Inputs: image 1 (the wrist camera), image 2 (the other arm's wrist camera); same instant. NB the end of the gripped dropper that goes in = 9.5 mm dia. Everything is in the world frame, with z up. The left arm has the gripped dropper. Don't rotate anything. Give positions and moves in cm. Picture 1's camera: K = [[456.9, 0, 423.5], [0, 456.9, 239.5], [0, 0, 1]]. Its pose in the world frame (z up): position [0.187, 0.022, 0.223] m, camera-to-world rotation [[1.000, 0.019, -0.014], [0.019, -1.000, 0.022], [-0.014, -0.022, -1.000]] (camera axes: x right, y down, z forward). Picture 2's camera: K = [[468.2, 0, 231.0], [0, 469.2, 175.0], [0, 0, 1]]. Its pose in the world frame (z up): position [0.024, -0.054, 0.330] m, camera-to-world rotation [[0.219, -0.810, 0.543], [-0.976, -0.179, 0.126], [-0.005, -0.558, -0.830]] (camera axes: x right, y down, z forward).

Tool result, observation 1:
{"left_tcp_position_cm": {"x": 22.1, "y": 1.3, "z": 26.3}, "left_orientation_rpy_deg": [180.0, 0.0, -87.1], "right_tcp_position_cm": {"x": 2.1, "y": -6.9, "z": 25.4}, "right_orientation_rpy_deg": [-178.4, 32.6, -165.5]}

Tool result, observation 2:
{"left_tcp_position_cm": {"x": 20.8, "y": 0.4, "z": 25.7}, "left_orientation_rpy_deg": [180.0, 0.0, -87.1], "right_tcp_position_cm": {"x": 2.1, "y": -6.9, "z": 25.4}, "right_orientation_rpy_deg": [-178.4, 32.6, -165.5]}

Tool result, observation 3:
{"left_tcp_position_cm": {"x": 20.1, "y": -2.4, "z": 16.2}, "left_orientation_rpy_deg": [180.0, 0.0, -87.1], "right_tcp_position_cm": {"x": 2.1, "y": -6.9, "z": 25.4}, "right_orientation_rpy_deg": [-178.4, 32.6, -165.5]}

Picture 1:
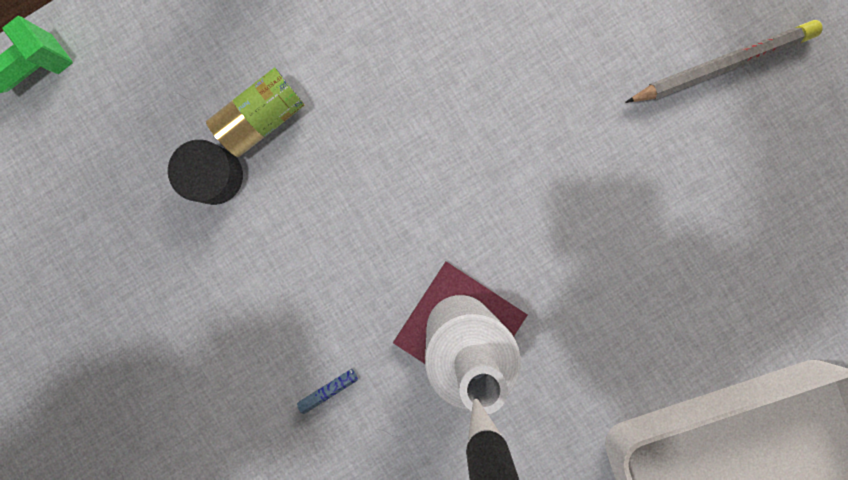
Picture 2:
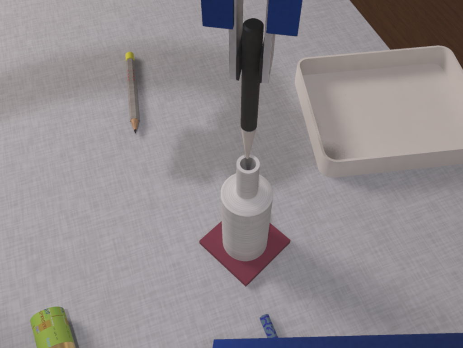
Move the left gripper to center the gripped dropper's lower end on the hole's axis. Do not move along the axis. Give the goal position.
{"x": 20.5, "y": -2.4, "z": 16.2}
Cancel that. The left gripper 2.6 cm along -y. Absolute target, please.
{"x": 20.1, "y": -5.0, "z": 16.2}
